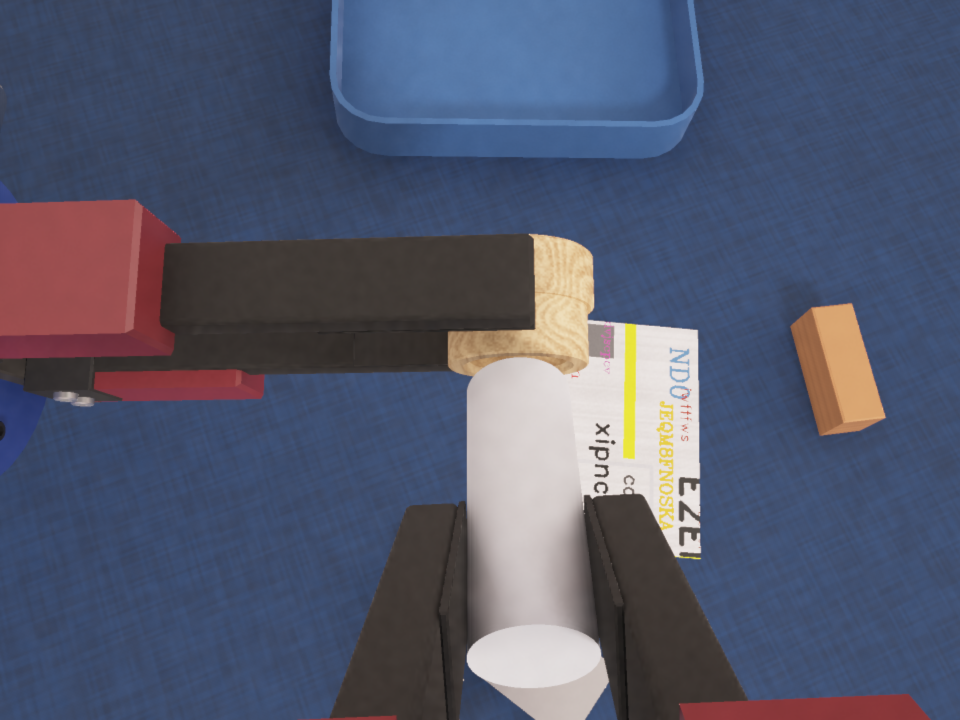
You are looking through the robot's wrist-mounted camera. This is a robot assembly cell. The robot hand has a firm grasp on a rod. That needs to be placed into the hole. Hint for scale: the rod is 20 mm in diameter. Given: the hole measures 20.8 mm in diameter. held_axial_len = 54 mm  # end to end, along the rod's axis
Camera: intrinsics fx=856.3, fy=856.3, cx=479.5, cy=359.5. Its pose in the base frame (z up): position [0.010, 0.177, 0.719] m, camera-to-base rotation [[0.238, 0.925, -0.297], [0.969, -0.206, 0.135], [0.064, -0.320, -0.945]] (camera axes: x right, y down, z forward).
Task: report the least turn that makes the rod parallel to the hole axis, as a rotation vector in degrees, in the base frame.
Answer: [8, 33, 2]
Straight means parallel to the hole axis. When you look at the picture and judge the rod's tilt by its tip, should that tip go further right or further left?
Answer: The tip should go further right.
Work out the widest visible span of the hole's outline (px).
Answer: 98
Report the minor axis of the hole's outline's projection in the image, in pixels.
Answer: 19
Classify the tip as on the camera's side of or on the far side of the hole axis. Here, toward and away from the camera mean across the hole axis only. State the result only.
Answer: Camera's side
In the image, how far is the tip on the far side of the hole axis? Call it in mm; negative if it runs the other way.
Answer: -14.1
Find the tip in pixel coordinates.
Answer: (518, 394)
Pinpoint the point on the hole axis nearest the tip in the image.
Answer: (518, 404)
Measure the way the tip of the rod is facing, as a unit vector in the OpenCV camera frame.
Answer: [-0.01, -0.70, 0.72]
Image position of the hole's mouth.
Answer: (518, 366)
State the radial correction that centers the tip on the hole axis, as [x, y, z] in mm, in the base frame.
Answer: [-1.3, 2.1, -13.9]
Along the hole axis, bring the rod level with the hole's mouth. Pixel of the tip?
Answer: (517, 353)
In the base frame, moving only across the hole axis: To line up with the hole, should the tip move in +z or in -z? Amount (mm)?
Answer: 13.9 mm -z
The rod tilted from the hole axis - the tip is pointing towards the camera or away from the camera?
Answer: Away
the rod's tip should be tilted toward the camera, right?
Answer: yes
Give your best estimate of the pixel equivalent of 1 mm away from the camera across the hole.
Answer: 0.9
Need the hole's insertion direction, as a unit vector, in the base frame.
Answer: [-0.97, 0.22, 0.13]
